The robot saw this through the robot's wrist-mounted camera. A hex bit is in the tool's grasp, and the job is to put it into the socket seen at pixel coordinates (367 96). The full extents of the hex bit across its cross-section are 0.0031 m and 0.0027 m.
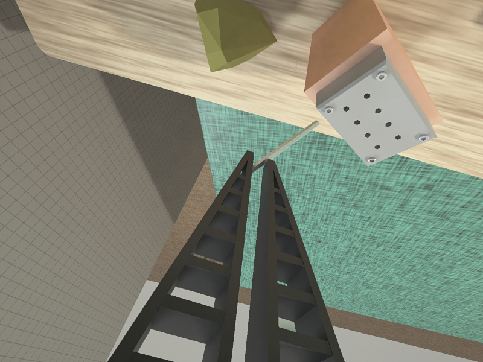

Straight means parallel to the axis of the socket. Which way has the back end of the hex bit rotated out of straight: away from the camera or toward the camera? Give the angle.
Toward the camera, 12.3°
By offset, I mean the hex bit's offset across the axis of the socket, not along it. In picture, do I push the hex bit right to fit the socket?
Yes
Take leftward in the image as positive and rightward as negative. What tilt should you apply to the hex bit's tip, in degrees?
29.4°
